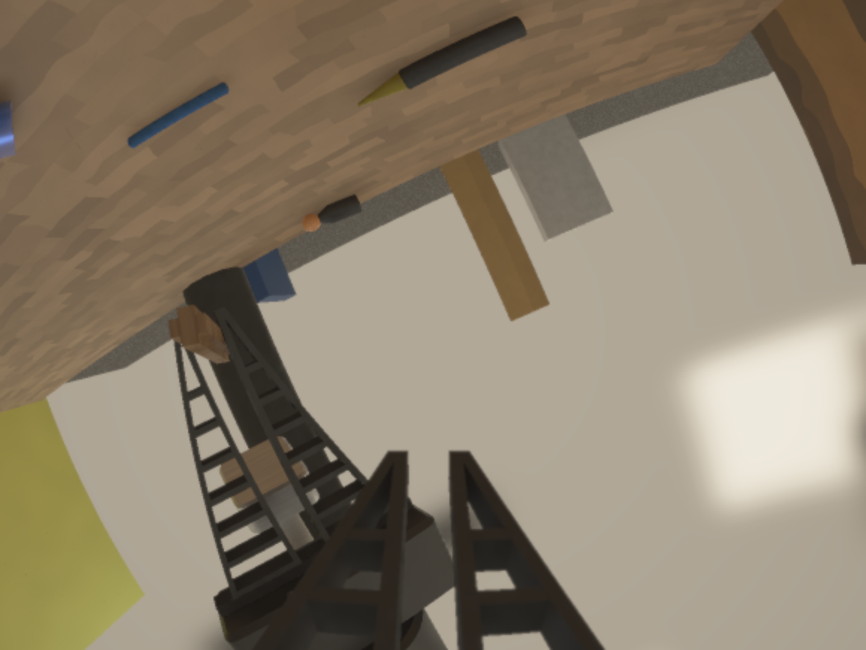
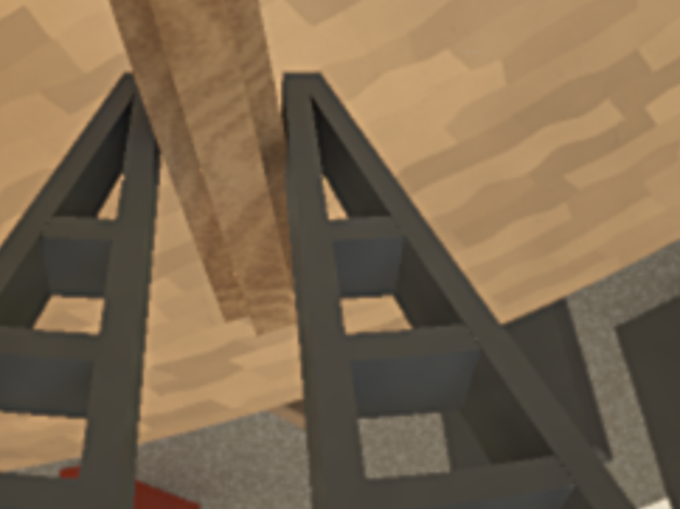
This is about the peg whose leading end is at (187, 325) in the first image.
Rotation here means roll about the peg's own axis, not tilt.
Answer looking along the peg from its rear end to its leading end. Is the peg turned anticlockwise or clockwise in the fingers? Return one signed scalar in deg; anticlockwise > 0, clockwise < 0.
+15
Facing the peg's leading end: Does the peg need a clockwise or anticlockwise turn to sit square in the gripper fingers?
anticlockwise
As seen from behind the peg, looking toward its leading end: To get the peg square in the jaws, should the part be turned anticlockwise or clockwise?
clockwise
